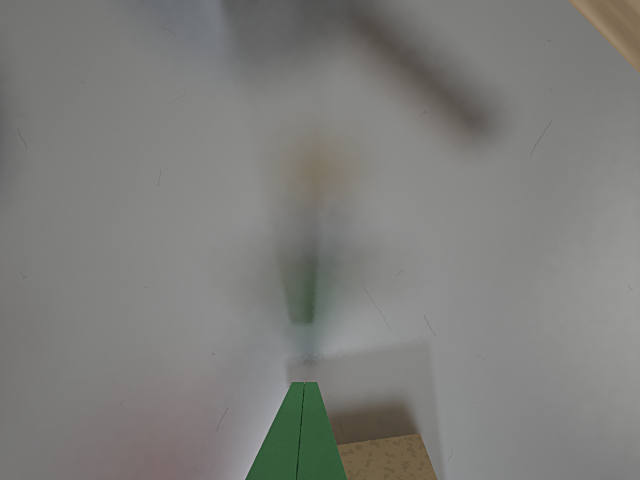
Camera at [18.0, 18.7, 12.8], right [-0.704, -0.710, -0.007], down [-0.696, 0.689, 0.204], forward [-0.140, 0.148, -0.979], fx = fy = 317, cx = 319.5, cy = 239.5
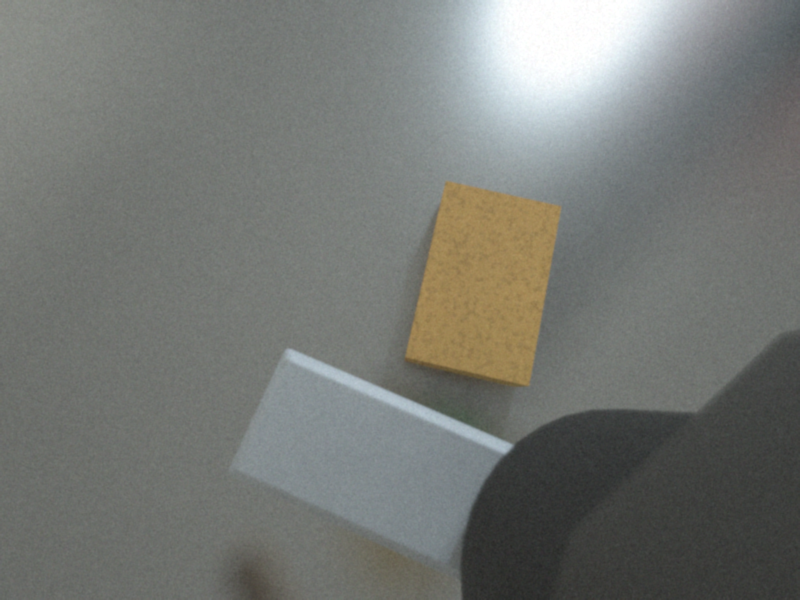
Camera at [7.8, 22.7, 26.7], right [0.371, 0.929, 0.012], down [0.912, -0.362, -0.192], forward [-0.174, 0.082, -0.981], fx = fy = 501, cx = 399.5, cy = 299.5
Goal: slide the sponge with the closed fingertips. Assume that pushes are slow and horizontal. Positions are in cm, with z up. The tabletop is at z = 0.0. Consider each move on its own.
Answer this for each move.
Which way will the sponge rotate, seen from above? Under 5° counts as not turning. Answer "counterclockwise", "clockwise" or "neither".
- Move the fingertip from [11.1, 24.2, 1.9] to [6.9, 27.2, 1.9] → neither
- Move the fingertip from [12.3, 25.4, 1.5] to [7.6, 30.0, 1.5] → counterclockwise
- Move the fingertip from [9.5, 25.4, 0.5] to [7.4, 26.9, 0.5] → neither
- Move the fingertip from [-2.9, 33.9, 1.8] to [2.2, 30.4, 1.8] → neither
